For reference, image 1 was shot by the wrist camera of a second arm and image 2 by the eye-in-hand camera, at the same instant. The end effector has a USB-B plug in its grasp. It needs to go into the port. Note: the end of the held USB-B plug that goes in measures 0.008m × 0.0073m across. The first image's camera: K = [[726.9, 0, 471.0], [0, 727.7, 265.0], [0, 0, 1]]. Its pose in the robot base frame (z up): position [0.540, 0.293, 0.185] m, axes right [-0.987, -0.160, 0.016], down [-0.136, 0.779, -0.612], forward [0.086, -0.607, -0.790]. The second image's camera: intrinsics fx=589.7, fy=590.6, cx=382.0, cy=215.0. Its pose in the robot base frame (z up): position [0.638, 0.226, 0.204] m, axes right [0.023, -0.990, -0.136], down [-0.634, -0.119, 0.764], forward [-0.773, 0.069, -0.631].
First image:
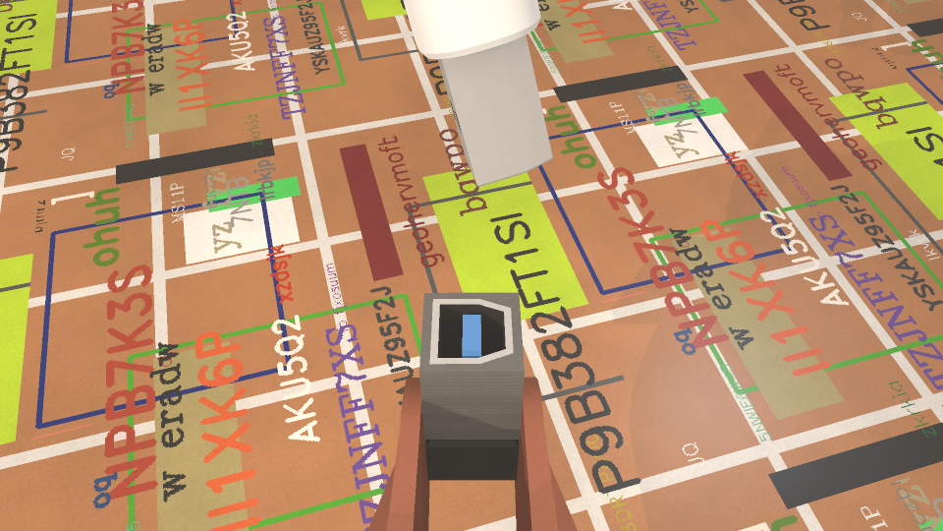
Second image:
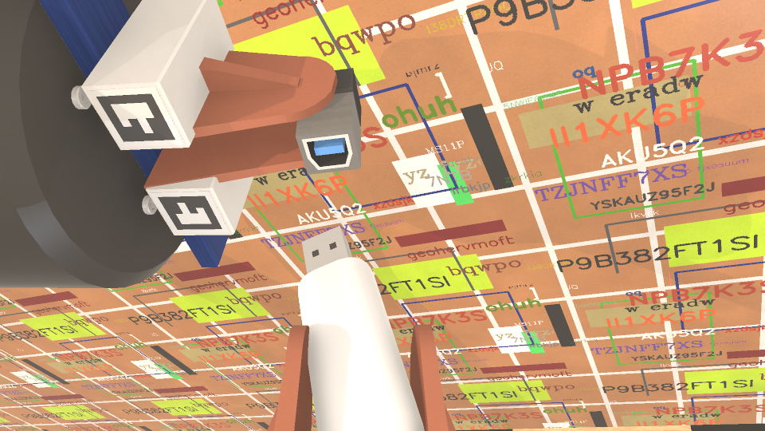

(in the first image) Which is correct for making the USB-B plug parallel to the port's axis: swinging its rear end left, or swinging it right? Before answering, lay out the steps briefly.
Tip at (508, 161)
10 mm back along its center line: (482, 57)
If it were straight, that would be at (512, 62)
The difference has a component of 30.2 px left
At about 11.69 px/mm, that's 30.2 / 11.69 = 2.6 mm
Its rear end leans asin(2.6 / 10) = 15° that way, so its tip points right
Final answer: Right
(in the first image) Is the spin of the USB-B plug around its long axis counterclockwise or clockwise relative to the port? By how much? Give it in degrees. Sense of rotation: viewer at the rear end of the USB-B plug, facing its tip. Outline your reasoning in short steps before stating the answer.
Across its tip, its midline runs from (471, 173) to (546, 150)
Matched to the port, that would run from (471, 170) to (547, 152)
So it's rolled about 10° counterclockwise
Final answer: Counterclockwise, 10°
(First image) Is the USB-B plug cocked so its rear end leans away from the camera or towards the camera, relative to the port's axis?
Away
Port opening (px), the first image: (471, 330)
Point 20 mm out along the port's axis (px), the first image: (471, 191)
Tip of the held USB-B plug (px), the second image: (327, 246)
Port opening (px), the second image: (329, 152)
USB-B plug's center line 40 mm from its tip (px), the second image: (365, 406)
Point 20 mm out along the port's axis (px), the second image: (325, 221)
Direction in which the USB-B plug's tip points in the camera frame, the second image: [-0.21, -0.51, 0.83]
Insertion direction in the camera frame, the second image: [-0.02, -0.74, 0.67]
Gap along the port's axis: 23.5 mm
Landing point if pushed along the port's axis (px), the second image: (331, 164)
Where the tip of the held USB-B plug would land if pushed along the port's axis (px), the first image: (502, 330)
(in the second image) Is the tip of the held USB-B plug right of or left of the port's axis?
Right
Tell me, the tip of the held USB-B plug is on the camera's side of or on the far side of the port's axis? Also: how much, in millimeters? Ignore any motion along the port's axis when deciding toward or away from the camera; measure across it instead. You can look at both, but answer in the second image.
Far side, 3.5 mm
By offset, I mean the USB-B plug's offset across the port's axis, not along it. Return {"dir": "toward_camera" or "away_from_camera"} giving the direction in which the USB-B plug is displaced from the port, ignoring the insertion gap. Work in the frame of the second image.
{"dir": "away_from_camera"}
